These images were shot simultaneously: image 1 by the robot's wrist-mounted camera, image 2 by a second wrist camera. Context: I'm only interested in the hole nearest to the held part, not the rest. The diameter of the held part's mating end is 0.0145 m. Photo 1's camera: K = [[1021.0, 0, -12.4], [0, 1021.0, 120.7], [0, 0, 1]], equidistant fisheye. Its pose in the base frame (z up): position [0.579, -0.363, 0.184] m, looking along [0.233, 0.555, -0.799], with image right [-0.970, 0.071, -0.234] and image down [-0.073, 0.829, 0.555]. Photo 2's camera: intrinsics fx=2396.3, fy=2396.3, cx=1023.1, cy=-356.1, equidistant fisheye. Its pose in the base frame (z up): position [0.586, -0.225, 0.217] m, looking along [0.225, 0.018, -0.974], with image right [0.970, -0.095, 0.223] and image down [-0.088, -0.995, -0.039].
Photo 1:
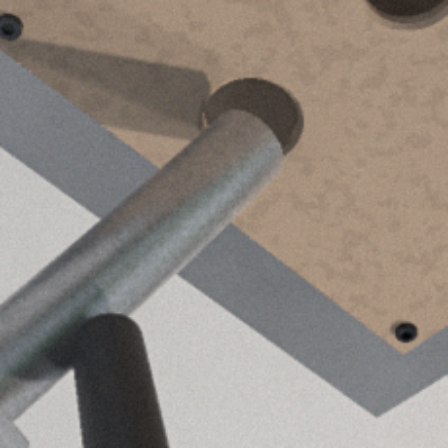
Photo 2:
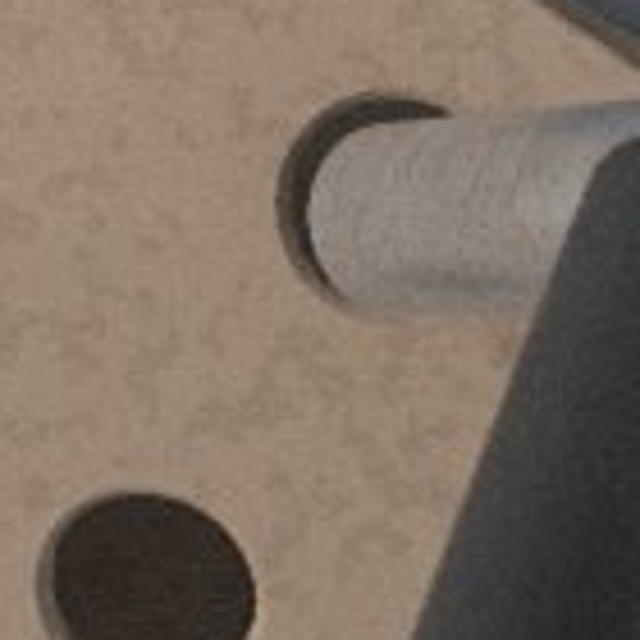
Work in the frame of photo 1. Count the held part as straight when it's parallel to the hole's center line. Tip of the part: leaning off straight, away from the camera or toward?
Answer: Toward
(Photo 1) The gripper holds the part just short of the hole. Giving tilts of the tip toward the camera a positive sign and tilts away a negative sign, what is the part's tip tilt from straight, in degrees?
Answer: +7°
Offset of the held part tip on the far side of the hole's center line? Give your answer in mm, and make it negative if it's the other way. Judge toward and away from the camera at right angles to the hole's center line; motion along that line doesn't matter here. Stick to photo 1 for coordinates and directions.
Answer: 0.5
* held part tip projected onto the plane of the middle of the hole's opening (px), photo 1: (250, 124)
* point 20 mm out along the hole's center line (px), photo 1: (247, 190)
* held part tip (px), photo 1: (249, 145)
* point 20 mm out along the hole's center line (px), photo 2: (387, 263)
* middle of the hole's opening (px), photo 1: (250, 122)
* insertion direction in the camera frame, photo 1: [0.23, -0.55, 0.80]
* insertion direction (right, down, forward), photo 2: [-0.22, 0.04, 0.97]
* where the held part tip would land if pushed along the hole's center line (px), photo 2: (395, 202)
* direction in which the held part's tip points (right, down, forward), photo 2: [-0.71, 0.21, 0.68]
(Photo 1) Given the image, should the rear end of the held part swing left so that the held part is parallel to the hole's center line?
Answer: no
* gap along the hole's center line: 6.6 mm
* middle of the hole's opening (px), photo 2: (396, 208)
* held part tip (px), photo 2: (393, 218)
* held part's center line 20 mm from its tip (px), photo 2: (538, 213)
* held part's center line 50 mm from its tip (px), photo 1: (51, 324)
